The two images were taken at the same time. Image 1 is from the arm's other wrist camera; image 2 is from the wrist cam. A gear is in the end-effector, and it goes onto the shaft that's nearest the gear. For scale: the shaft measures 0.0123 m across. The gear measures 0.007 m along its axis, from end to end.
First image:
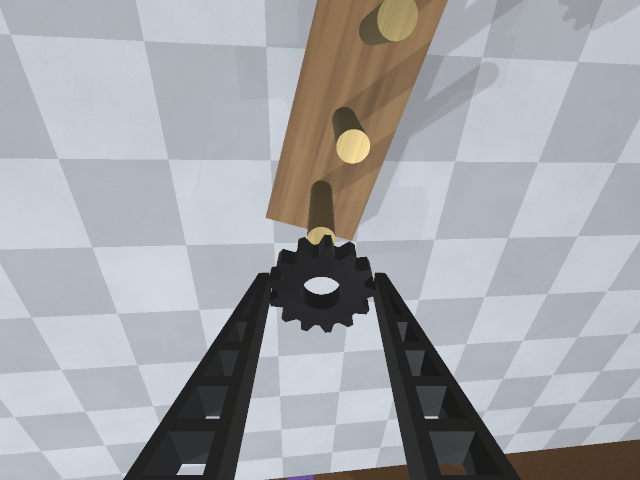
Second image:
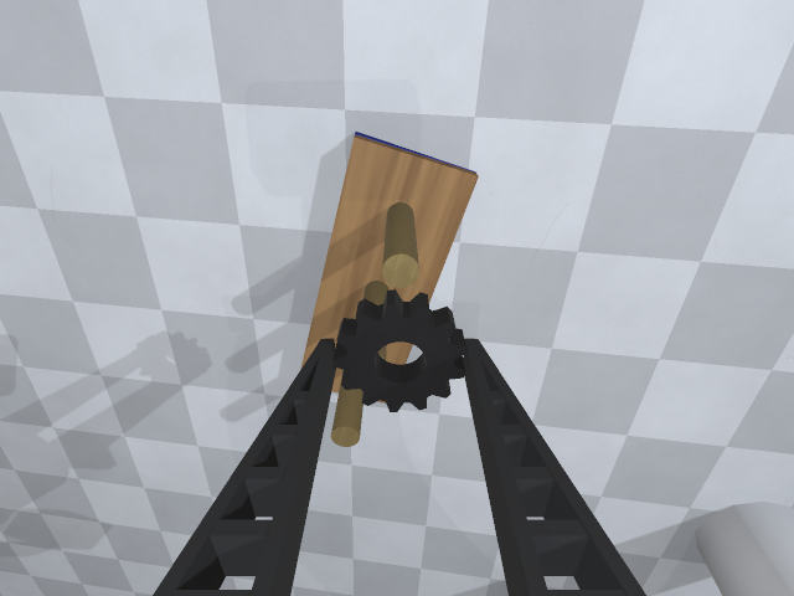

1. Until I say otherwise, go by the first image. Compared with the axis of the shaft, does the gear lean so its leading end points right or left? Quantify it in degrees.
0.0°
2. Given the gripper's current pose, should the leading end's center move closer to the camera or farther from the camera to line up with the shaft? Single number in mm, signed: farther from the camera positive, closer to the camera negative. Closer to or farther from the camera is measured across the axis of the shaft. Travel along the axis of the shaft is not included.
4.8
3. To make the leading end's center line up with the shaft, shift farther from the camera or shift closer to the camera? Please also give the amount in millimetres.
4.8 mm farther
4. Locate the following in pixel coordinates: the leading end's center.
(321, 279)
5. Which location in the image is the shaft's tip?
(321, 239)
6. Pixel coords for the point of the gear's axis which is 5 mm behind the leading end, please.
(321, 288)
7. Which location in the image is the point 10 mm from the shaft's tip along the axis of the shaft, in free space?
(321, 252)
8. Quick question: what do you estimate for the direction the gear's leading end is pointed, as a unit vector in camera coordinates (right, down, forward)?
[0.00, -0.50, 0.87]
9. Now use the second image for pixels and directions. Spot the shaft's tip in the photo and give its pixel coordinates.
(400, 271)
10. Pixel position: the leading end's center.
(400, 345)
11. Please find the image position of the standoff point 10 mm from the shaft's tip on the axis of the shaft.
(400, 285)
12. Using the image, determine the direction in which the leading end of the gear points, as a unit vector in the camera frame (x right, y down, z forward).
[0.00, -0.49, 0.87]
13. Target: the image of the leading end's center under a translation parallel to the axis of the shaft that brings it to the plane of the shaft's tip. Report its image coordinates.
(400, 284)
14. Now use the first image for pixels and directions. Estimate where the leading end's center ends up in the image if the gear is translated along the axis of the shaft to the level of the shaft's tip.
(321, 229)
